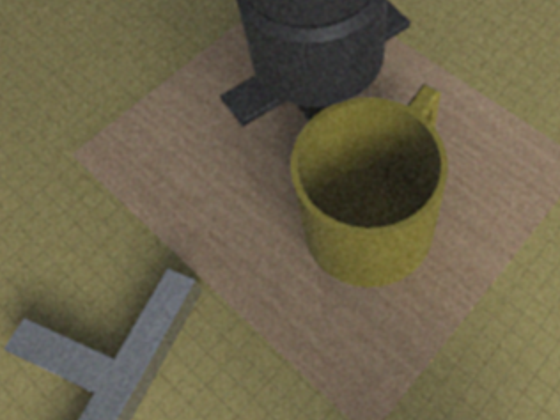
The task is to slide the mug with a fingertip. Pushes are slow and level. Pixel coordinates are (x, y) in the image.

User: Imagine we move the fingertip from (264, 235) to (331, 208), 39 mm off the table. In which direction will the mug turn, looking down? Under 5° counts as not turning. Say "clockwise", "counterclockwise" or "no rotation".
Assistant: no rotation
